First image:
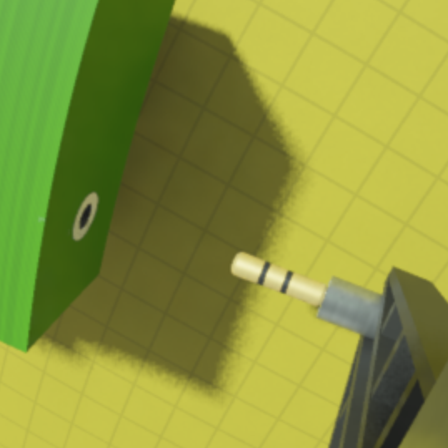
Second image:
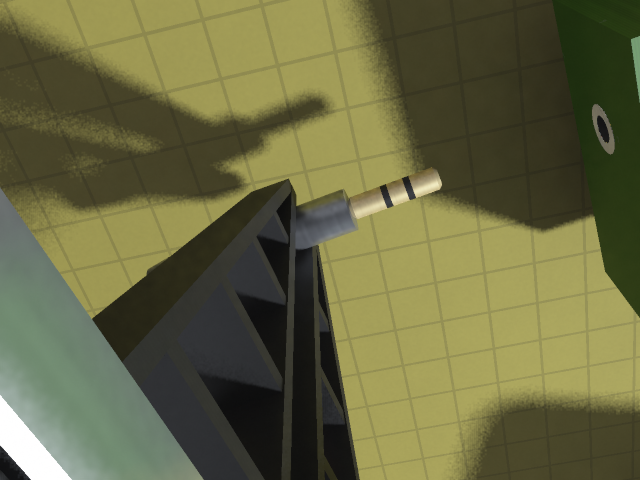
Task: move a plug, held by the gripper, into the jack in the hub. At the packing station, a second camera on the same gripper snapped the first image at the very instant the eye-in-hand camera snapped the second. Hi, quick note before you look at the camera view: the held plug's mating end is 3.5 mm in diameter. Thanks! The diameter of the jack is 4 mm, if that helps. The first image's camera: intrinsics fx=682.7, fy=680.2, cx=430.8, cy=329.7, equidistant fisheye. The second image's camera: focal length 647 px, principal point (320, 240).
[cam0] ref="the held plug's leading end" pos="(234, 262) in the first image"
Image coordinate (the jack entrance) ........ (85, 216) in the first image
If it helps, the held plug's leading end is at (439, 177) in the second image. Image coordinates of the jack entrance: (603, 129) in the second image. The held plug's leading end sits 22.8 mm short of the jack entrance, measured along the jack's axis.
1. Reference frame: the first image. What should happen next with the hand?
Shift the plug 2.0 mm toward the bottom of the picture and 2.9 mm to the near side. Then push it straight in.
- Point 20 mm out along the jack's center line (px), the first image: (209, 266)
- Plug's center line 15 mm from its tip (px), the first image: (330, 299)
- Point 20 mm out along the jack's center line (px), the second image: (461, 178)
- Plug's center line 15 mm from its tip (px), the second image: (344, 211)
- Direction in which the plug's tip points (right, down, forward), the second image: [0.93, -0.33, -0.17]
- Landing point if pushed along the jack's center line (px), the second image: (594, 123)
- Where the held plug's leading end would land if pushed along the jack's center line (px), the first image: (95, 206)
